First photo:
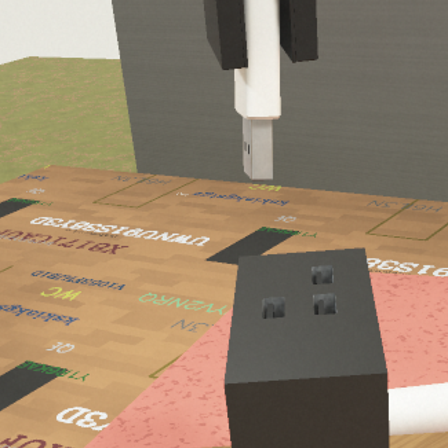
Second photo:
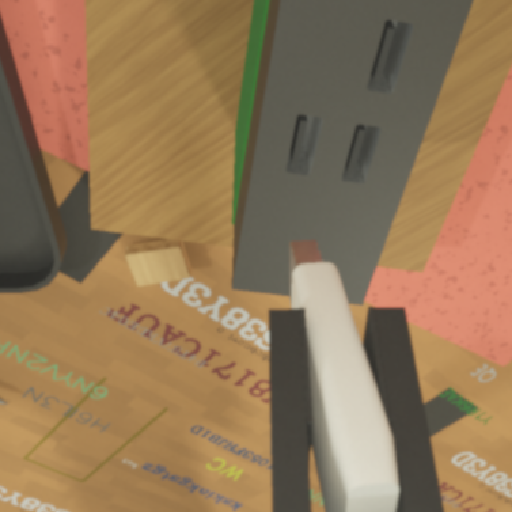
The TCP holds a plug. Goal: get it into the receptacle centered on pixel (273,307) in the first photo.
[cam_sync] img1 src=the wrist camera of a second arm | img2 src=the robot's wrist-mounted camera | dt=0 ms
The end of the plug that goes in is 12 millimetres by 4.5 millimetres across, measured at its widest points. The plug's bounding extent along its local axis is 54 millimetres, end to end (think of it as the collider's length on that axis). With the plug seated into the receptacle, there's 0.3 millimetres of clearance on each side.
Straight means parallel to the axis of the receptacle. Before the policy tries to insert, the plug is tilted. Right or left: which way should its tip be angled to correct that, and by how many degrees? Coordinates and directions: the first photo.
Right, 4.3 degrees

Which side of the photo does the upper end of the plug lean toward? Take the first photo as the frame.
The right.

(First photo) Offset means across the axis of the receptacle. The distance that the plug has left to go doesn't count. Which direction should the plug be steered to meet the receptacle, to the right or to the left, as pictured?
It should be steered to the right.

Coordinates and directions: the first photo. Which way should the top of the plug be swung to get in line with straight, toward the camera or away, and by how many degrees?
Toward the camera, 5.9°

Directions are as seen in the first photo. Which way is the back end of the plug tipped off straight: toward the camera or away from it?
The back end is tipped away from the camera.

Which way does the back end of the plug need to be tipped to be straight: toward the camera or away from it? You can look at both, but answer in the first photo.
The back end needs to be tipped toward the camera.

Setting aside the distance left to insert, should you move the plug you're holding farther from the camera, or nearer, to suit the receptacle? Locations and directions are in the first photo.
Farther

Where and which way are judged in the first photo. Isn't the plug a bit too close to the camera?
Yes

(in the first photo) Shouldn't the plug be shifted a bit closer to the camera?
No
